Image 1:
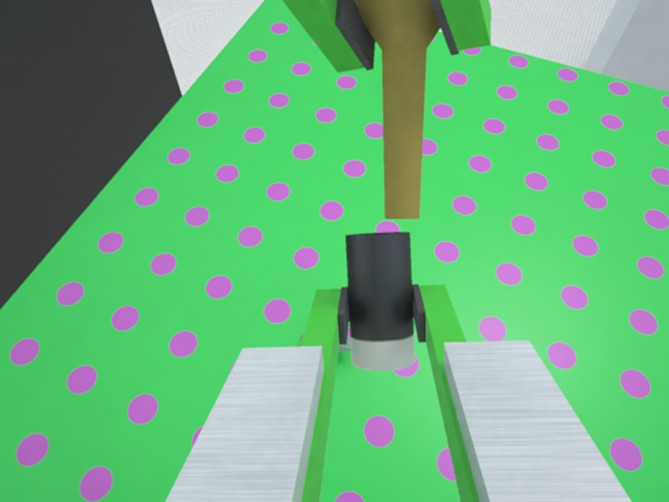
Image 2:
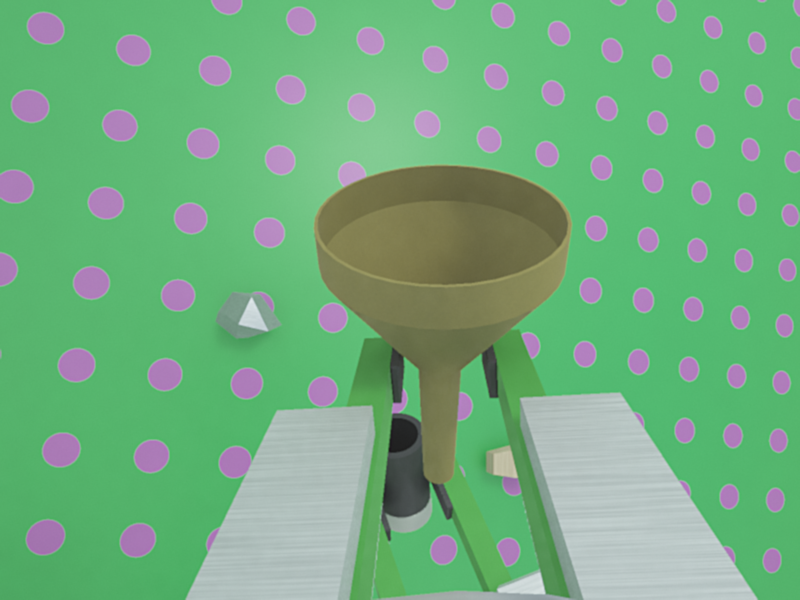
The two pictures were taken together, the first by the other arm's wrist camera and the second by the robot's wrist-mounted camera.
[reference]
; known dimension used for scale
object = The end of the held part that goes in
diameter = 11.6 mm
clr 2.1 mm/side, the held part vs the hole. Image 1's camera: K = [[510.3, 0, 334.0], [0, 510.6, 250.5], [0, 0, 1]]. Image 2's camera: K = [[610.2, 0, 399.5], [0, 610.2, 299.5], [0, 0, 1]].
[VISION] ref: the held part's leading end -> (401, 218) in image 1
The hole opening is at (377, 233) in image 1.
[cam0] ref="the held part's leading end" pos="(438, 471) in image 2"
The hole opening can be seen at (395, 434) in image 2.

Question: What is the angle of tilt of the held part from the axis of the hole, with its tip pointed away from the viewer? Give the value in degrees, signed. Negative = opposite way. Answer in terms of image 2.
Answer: +1

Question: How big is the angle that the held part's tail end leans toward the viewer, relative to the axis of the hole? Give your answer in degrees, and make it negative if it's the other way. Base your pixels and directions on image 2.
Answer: +1
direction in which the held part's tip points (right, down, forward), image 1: [0.00, 1.00, 0.09]
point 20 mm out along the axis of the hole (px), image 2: (389, 391)
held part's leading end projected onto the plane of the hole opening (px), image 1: (402, 235)

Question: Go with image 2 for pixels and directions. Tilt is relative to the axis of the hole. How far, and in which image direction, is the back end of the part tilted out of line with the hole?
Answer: 3° to the right

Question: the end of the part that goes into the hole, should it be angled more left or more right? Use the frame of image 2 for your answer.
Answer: right
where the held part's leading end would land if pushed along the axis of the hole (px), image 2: (439, 480)
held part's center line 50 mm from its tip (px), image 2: (439, 345)

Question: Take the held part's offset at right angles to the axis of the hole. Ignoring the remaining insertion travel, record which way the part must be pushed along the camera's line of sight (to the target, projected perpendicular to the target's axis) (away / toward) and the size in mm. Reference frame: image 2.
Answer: Away, 20.8 mm

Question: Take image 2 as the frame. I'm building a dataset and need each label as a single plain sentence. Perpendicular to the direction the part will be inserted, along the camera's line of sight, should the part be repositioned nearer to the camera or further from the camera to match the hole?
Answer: It should be repositioned further from the camera.
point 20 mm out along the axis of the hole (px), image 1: (374, 169)
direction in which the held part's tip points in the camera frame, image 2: [0.03, 0.81, 0.58]

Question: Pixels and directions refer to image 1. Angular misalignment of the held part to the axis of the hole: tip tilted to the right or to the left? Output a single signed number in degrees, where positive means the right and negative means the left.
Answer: -3

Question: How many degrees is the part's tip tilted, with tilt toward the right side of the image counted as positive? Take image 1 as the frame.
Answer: -3°

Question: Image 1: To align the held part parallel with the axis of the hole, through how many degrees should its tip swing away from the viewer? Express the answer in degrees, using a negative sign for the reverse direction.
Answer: -1
